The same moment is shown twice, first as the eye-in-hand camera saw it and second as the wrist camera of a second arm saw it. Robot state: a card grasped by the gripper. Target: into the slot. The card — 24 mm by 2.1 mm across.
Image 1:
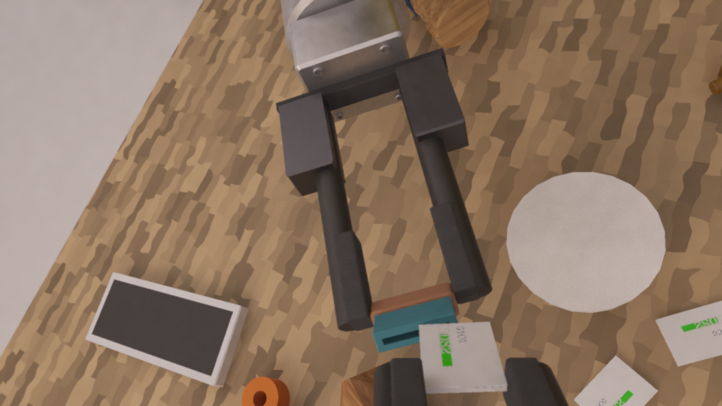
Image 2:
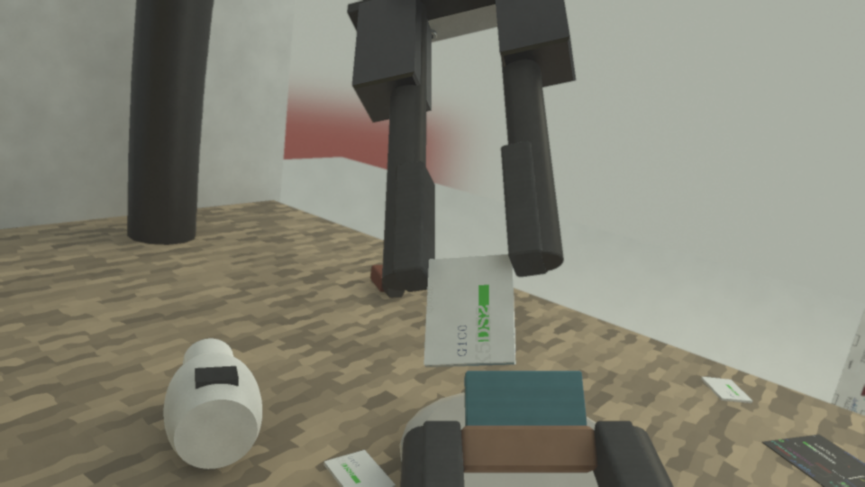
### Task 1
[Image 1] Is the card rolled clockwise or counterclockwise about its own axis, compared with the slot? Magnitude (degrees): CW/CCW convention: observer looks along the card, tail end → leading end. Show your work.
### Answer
Across its leading end, its midline runs from (419, 327) to (489, 324)
Matched to the slot, that would run from (420, 333) to (488, 317)
So it's rolled about 12° clockwise
Answer: clockwise, 12°
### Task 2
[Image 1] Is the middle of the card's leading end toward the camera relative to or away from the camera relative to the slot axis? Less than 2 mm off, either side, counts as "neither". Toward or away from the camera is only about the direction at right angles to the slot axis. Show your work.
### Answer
Image 1: leading end at (454, 325), slot at (416, 333)
Image 2: leading end at (469, 365), slot at (521, 374)
Let g be the gap along the axis, d the offset away from image 1's camera, and s the offset to the right in image 1
s ≈ 13.4 mm
In image 1 it looks -2.0 mm out along the axis: 0.49 g + 0.87 d - 0.06 s = -2.0
In image 2 it looks 2.7 mm out along the axis: 0.98 g - 0.22 d = 2.7
Solving: g = 2.2 mm, d = -2.6 mm
Answer: toward
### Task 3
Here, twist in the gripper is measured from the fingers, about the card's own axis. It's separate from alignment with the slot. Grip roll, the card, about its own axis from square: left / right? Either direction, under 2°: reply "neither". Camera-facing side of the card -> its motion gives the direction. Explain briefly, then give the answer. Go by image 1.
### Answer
Across its leading end, its midline runs from (419, 327) to (489, 324)
Square in the fingers, that would run from (419, 324) to (489, 326)
So it's rolled about 4° left
Answer: left
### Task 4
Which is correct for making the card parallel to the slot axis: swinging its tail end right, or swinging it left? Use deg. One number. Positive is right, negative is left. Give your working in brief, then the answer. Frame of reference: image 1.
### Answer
Leading end at (454, 325)
30 mm back along its center line: (463, 385)
If it were straight, that would be at (465, 376)
The difference has a component of 2.8 px left
At about 3.5 px/mm, that's 2.8 / 3.5 = 0.8 mm
Its tail end leans asin(0.8 / 30) = 2° that way, so its leading end points right
Answer: +2
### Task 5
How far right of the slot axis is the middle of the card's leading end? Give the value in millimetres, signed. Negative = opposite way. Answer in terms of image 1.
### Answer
+13.4
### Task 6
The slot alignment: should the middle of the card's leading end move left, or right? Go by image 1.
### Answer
left
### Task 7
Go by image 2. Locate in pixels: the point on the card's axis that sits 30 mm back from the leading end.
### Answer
(470, 264)
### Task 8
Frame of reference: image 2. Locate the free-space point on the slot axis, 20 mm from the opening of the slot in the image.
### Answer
(517, 301)
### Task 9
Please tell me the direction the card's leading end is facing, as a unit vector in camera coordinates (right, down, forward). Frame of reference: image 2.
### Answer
[-0.04, 0.86, -0.50]
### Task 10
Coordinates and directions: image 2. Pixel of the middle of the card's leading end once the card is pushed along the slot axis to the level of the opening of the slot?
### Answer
(469, 373)
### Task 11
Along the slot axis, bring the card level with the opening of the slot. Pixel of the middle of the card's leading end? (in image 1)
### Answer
(453, 322)
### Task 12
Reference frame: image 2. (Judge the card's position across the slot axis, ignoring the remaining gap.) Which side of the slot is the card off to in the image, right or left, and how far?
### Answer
Left, 13.5 mm
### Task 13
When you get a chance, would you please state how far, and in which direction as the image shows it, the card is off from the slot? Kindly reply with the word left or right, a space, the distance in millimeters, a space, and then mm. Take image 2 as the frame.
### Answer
left 13.5 mm
